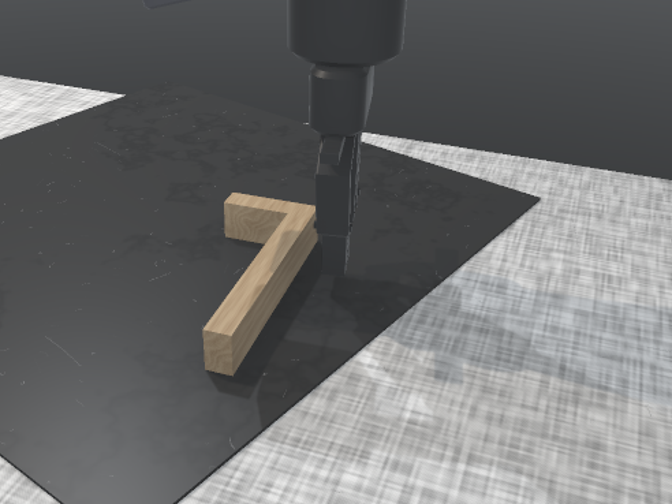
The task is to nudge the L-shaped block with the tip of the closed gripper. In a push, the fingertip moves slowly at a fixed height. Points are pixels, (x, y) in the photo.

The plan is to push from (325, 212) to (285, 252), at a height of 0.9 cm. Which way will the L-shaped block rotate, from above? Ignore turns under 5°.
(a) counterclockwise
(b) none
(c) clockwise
b
